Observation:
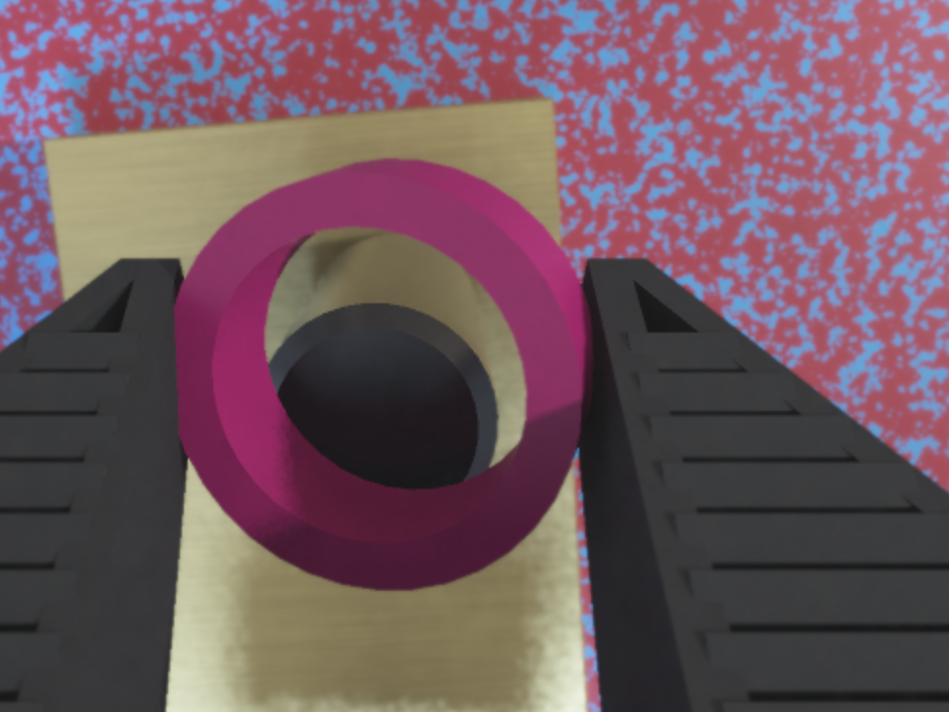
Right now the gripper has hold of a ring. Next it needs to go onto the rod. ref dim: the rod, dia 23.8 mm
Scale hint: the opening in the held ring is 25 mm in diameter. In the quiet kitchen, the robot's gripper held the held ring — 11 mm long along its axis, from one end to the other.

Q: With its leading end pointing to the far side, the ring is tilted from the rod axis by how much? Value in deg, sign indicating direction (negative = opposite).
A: -4
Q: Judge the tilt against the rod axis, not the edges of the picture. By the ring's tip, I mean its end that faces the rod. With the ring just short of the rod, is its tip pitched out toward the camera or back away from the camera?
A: Out toward the camera
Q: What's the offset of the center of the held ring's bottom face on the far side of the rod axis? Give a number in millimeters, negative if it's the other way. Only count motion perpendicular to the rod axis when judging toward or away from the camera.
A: -10.1
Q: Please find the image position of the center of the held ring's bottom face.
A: (401, 351)
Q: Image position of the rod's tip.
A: (374, 429)
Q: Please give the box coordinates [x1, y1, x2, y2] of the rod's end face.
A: [271, 328, 478, 527]
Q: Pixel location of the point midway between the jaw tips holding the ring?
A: (383, 302)
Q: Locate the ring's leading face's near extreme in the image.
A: (428, 161)
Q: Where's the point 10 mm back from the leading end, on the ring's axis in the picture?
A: (366, 385)
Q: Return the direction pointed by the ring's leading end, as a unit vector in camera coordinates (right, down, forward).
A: [0.28, -0.20, 0.94]
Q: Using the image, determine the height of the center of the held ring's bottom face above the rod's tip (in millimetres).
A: 9.0
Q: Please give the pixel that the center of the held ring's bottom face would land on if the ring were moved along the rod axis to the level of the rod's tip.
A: (404, 328)
